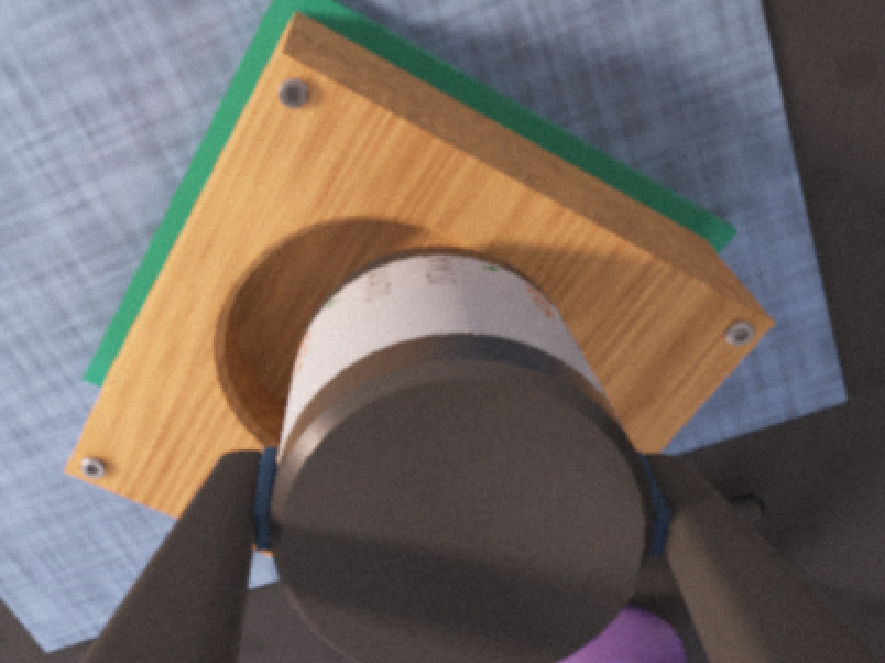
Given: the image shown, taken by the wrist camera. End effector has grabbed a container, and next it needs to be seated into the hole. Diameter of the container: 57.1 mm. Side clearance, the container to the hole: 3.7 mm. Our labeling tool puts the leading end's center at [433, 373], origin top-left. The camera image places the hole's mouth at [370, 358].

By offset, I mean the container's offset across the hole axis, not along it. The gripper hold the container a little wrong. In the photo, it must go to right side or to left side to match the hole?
Left side

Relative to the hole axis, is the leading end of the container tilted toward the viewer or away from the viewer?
away

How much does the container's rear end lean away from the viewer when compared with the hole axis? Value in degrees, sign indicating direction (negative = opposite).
-8

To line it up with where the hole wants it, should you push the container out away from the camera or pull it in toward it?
Push out

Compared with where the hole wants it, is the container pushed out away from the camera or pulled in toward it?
Pulled in
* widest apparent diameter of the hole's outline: 294 px
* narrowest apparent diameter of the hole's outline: 249 px
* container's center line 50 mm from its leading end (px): [457, 514]
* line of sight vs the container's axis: 26°
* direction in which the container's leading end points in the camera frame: [0.02, -0.31, 0.95]
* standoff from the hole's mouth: 9.3 mm
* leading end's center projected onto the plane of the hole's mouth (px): [430, 349]
